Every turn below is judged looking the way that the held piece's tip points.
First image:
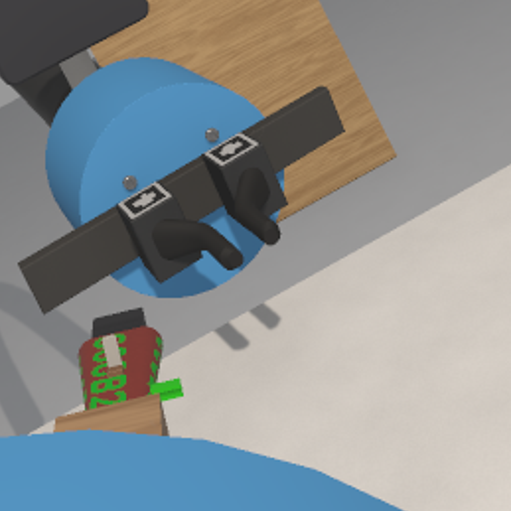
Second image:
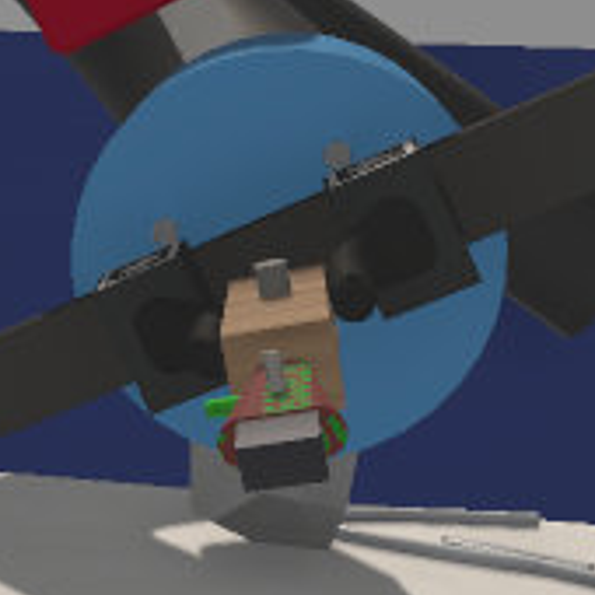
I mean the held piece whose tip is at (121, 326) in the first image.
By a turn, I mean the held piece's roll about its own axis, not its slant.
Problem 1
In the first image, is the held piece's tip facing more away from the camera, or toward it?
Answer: away
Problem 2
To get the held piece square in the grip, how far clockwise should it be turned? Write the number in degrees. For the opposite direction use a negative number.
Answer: +13
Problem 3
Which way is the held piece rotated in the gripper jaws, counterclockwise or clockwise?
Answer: counterclockwise
